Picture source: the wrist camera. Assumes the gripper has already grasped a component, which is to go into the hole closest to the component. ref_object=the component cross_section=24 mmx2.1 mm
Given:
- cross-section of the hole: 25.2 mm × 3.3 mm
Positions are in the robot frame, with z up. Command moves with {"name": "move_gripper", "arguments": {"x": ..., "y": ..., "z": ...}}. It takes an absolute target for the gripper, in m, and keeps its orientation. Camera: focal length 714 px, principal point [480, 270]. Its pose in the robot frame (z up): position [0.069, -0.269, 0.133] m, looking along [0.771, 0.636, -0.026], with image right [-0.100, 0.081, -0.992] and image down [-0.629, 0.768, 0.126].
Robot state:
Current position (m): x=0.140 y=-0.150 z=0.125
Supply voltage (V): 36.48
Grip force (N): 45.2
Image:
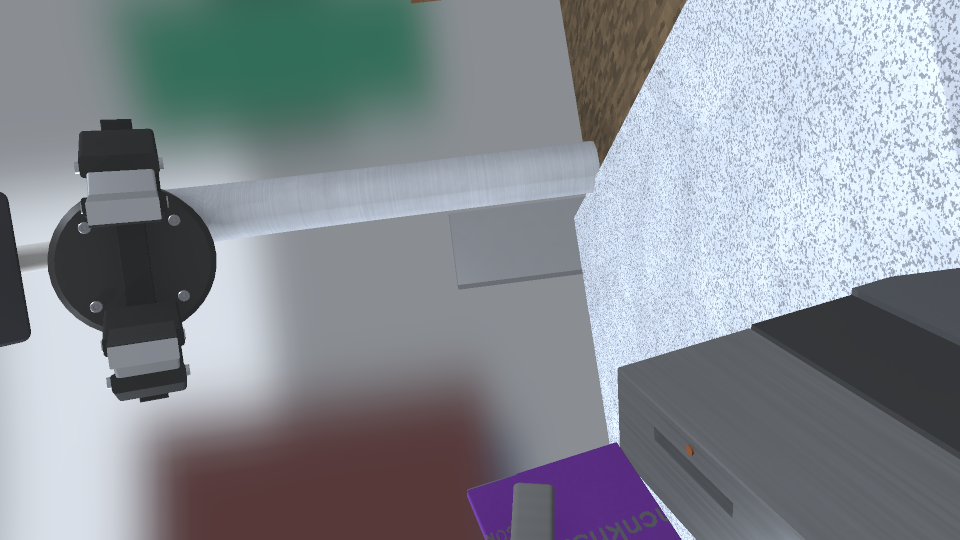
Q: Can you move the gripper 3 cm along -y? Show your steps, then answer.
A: Now at x=0.140 y=-0.150 z=0.125
Move by x=0.000 y=-0.030 z=0.000
x: 0.140 + 0.000 = 0.140
y: -0.150 - 0.030 = -0.180
z: 0.125 + 0.000 = 0.125
=> {"name": "move_gripper", "arguments": {"x": 0.140, "y": -0.180, "z": 0.125}}

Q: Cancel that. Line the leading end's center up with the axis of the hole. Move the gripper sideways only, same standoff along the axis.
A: {"name": "move_gripper", "arguments": {"x": 0.141, "y": -0.151, "z": 0.125}}
